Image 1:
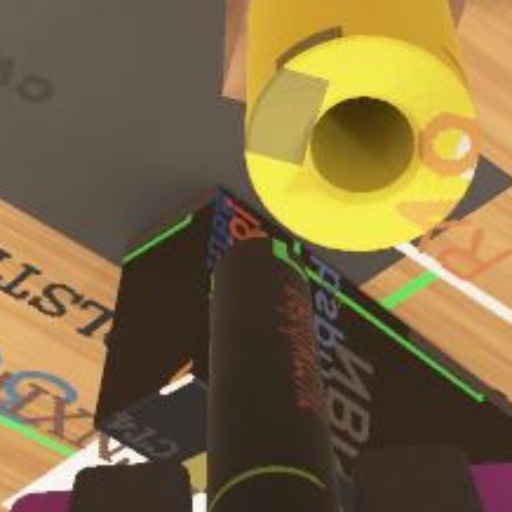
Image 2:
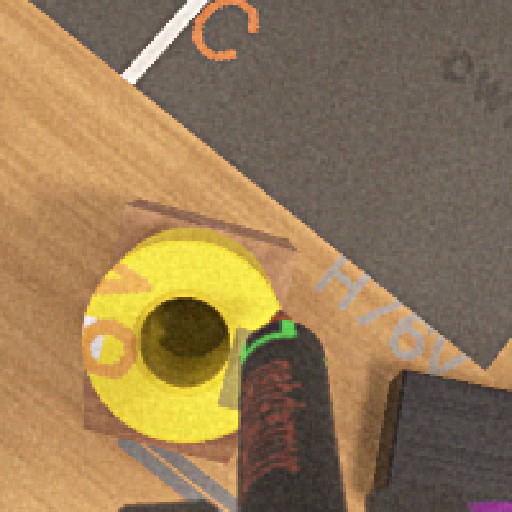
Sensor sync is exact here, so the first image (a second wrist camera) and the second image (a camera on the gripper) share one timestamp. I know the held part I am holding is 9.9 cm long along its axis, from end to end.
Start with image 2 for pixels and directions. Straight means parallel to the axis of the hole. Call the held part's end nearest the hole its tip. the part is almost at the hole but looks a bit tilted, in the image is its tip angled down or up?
its tip is angled up.
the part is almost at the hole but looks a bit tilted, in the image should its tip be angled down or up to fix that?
its tip should be angled down.
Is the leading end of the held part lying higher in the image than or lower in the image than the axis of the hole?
higher
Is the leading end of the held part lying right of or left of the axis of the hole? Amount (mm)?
right, 10 mm
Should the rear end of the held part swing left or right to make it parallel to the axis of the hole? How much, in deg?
right, 1°
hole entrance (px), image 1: (362, 149)
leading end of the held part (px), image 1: (256, 231)
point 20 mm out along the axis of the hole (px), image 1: (374, 248)
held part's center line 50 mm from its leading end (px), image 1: (269, 446)
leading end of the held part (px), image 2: (279, 313)
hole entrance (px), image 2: (185, 343)
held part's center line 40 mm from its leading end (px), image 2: (288, 460)
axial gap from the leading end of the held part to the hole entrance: 9 mm
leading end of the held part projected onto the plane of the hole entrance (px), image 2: (276, 305)
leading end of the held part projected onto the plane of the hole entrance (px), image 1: (256, 187)
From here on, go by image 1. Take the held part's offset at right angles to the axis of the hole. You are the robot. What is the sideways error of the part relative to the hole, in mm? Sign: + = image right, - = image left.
-11 mm
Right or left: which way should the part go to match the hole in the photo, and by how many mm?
Right, 11 mm
